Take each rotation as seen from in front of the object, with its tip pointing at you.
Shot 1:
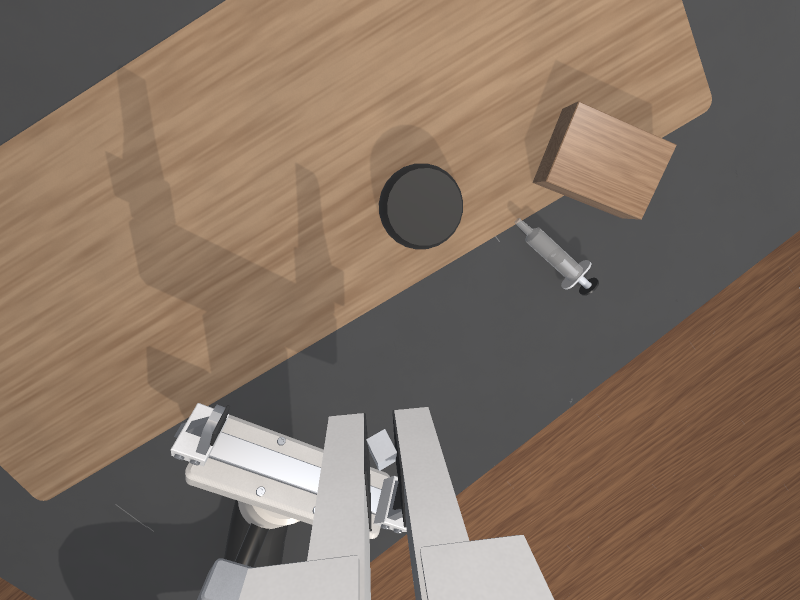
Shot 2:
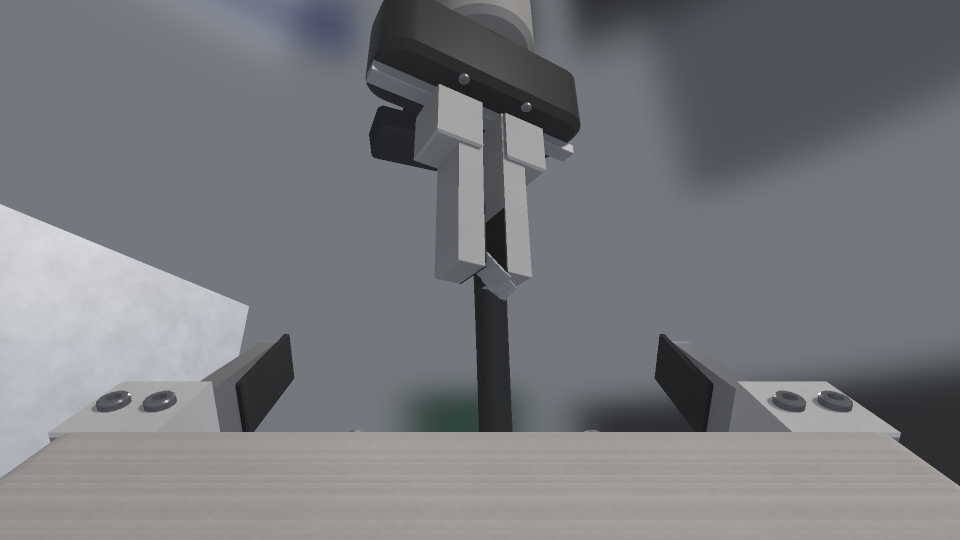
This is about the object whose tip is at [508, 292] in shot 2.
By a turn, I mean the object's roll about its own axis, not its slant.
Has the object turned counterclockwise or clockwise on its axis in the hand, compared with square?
clockwise

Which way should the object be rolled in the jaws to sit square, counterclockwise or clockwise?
counterclockwise
